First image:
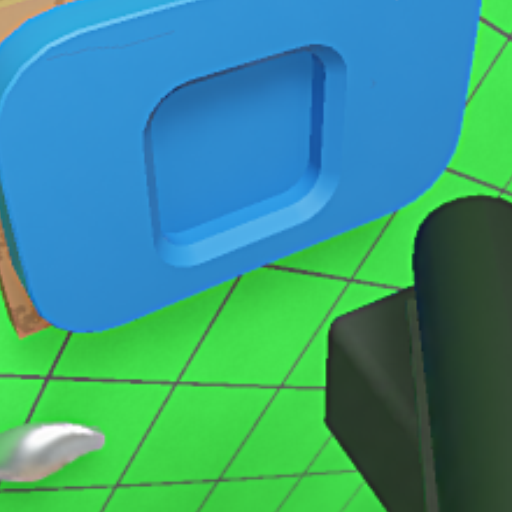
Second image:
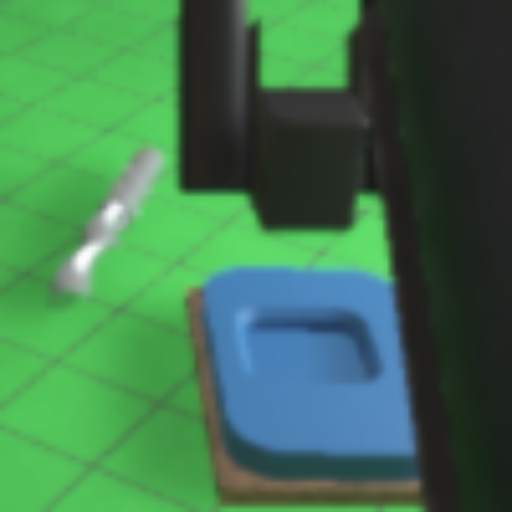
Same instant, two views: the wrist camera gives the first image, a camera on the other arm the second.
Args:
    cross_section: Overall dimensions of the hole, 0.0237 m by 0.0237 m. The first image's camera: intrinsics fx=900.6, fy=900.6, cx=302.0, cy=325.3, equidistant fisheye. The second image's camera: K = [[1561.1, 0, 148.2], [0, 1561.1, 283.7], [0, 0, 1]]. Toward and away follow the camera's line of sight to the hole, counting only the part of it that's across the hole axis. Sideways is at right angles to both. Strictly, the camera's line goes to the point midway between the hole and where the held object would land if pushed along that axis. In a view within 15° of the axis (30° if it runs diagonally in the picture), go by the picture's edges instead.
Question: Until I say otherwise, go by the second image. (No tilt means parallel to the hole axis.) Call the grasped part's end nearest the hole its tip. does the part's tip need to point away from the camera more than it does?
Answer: yes

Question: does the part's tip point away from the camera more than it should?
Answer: no

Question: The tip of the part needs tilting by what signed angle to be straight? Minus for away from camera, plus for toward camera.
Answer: -3°

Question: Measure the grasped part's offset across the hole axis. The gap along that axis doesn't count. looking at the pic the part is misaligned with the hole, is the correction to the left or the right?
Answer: to the right

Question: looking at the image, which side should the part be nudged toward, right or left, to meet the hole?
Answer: right

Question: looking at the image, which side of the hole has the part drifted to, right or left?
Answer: left

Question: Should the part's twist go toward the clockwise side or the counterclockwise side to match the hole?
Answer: clockwise

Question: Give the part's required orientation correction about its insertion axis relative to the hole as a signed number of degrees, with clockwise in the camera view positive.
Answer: 2°

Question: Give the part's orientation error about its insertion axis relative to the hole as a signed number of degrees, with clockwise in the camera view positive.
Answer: -2°

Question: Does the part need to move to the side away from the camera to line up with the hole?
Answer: Yes
